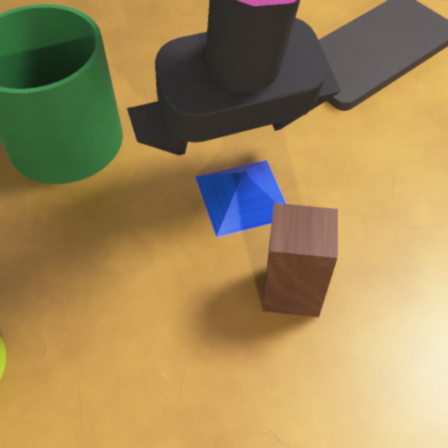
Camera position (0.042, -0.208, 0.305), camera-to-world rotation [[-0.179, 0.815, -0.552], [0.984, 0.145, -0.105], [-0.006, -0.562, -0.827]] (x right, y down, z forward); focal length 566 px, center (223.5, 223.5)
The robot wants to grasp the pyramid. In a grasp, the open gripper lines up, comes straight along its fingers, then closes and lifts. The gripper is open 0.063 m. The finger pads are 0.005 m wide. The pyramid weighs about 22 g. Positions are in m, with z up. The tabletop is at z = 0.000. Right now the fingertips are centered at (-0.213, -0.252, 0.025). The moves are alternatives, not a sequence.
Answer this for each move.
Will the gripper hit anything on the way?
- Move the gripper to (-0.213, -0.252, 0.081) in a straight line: No
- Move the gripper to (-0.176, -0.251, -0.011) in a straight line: Yes
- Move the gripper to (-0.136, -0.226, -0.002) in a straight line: Yes
